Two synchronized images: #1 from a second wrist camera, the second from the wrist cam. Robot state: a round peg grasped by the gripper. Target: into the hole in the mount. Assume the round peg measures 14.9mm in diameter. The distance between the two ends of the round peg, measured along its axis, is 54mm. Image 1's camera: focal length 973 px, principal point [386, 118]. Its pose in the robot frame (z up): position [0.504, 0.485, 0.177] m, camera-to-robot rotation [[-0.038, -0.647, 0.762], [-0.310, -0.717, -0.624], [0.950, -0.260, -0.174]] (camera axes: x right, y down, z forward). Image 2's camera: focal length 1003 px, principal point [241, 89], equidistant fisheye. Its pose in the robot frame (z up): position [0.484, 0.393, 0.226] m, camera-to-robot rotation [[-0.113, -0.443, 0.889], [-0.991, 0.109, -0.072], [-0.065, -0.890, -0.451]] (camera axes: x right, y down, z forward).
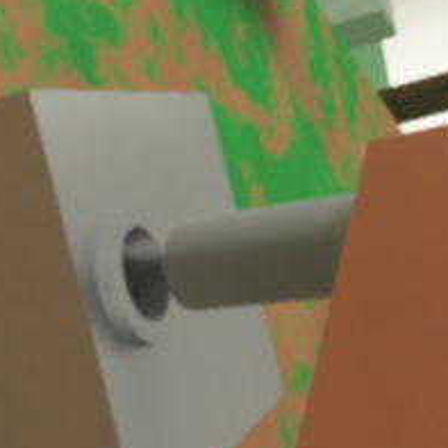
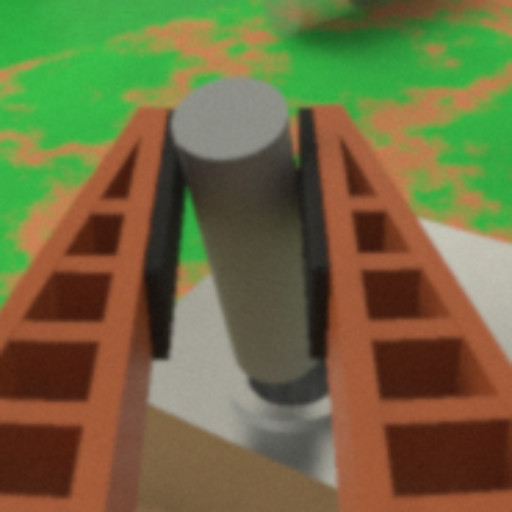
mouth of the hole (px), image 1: [146, 273]
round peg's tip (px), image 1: [193, 263]
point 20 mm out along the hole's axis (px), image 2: [289, 286]
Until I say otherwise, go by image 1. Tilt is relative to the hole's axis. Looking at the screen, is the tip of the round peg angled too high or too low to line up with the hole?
Too high
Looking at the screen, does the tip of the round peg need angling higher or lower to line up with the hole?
Lower
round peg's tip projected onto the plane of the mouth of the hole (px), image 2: [280, 388]
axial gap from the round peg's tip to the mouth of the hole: 10.2 mm
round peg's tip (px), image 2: [277, 345]
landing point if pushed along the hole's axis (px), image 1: [135, 278]
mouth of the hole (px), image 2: [293, 374]
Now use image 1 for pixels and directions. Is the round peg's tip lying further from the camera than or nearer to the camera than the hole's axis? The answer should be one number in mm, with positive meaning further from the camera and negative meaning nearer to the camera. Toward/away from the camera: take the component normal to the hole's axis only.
-4.3
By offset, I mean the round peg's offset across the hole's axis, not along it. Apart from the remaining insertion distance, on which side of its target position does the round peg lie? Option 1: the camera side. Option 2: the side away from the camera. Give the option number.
1
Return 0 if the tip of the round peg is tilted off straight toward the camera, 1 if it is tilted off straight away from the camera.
1
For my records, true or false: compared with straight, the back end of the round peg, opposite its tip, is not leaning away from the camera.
True
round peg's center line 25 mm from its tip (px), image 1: [326, 247]
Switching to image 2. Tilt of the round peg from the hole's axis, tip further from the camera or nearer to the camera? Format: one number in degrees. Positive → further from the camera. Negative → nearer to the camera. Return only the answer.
15
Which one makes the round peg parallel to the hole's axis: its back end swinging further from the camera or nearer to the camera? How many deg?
further, 15 degrees
